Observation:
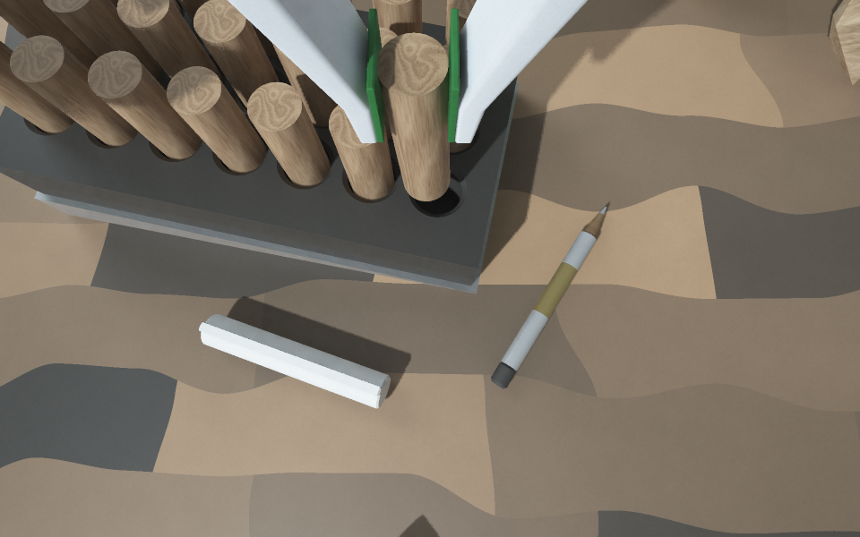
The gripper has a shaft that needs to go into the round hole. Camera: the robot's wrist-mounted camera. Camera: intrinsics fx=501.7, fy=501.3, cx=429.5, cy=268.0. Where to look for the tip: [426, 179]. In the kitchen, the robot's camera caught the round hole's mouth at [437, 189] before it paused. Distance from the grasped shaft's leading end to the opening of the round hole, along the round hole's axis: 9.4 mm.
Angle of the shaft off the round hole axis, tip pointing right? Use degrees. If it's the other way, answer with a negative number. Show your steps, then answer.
Tip at [426, 179]
50 mm back along its center line: [416, 102]
If it were straight, that would be at [425, 102]
The difference has a component of 8.4 px left
At about 3.82 px/mm, that's 8.4 / 3.82 = 2.2 mm
Its back end leans asin(2.2 / 50) = 3° that way, so its tip points right
=> +3
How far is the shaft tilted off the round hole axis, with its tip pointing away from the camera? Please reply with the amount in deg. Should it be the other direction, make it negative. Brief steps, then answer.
Tip at [426, 179]
50 mm back along its center line: [416, 102]
If it were straight, that would be at [425, 102]
The difference has a component of 0.2 px away from the camera
At about 3.43 px/mm, that's 0.2 / 3.43 = 0.1 mm
Its back end leans asin(0.1 / 50) = 0° that way
=> 0
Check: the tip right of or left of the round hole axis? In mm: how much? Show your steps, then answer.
Tip at [426, 179], round hole at [437, 189]
Gap along the axis ≈ 9.4 mm
Pushed straight in, it lands at [426, 189]
Its miss has a component of 10.8 px left
Scale that way ≈ 2.65 px/mm
Offset = 10.8 / 2.65 = 4.1 mm
=> 4.1 mm left
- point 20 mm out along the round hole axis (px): [438, 166]
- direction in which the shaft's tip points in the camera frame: [0.04, 0.23, 0.97]
